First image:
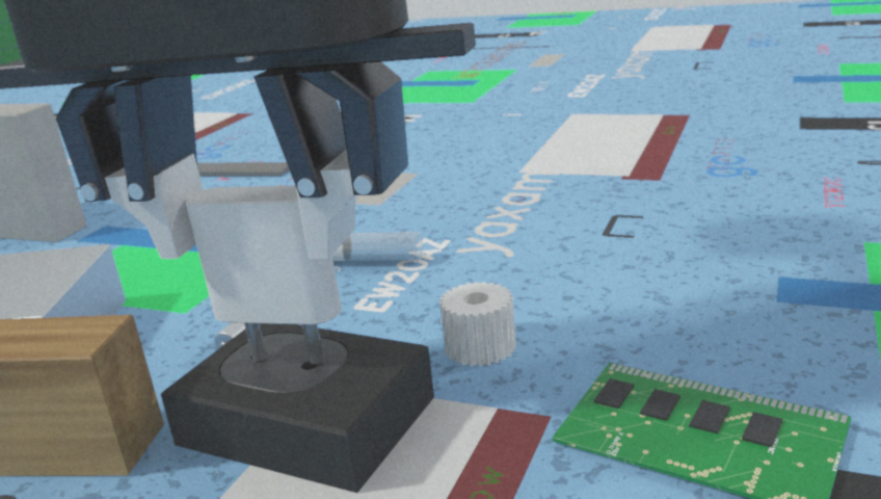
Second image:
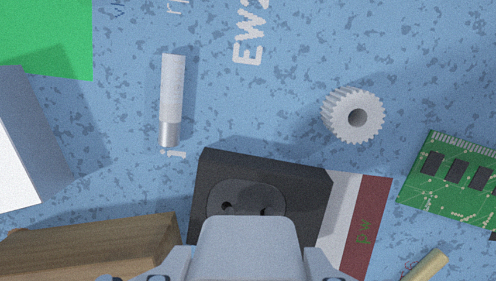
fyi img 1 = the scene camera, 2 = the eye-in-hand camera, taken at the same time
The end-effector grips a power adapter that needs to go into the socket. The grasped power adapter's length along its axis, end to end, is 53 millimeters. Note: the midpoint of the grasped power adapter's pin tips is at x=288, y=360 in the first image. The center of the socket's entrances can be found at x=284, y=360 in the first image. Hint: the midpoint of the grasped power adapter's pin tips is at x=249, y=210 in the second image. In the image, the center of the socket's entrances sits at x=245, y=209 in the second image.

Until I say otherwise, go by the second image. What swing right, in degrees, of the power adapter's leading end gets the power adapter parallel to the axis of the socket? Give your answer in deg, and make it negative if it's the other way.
-1.1
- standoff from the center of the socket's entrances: 0.4 mm
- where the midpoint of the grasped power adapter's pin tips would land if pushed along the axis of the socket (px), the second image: x=249, y=210
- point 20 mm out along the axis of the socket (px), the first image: x=271, y=301
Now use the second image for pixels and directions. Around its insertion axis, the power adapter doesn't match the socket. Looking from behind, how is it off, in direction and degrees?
Counter-clockwise by 10.8°
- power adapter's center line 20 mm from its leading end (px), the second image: x=248, y=234
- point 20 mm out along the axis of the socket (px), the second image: x=245, y=233
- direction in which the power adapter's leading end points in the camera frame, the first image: [0.12, 0.91, 0.39]
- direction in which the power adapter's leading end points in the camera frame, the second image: [0.02, -0.27, 0.96]
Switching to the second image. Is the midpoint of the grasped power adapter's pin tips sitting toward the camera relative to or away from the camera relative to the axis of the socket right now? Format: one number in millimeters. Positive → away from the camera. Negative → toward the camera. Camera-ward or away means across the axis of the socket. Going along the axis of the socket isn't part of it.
+0.3
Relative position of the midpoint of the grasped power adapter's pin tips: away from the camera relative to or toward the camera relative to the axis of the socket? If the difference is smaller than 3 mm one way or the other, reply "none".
none
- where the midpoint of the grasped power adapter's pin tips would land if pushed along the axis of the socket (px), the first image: x=288, y=361
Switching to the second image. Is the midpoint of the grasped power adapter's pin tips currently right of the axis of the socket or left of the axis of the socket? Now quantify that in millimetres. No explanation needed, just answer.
1.7 mm right
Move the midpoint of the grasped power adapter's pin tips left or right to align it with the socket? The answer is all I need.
left
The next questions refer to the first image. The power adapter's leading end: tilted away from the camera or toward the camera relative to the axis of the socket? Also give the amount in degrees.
0.7° toward
